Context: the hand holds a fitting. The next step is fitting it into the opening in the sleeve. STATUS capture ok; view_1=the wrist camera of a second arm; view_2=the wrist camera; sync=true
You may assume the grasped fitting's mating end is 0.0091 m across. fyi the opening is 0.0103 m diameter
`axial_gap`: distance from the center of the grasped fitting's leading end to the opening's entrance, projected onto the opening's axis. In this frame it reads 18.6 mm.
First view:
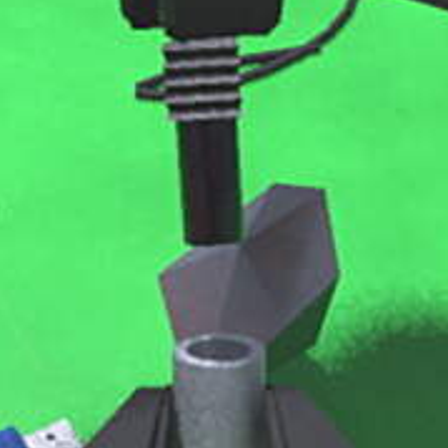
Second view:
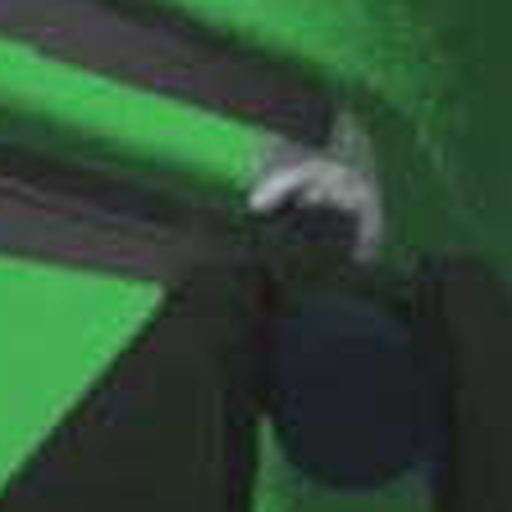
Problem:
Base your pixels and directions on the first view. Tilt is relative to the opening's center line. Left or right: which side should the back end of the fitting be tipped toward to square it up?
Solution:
Right
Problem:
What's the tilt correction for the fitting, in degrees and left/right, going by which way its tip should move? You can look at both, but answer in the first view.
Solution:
4° left
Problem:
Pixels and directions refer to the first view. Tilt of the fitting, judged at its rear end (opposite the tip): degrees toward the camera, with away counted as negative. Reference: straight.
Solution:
-9°
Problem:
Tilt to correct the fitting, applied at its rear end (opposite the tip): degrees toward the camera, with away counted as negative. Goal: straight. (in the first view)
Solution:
9°
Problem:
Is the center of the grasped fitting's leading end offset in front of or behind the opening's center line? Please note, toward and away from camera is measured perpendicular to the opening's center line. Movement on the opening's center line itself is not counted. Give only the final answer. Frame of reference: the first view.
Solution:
in front
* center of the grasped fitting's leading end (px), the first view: (214, 242)
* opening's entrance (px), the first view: (218, 349)
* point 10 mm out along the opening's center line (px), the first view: (218, 288)
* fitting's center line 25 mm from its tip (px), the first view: (203, 68)
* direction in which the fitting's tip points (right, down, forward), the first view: [0.06, 0.99, 0.15]
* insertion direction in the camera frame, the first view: [0.00, 0.95, 0.30]
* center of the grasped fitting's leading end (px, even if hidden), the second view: (269, 249)
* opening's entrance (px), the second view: (315, 226)
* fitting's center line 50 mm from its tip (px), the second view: (360, 413)
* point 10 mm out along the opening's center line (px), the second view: (315, 249)
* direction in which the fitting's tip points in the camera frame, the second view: [-0.18, -0.17, 0.97]
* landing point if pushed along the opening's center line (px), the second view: (273, 205)
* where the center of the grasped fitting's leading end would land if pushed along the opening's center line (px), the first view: (214, 361)
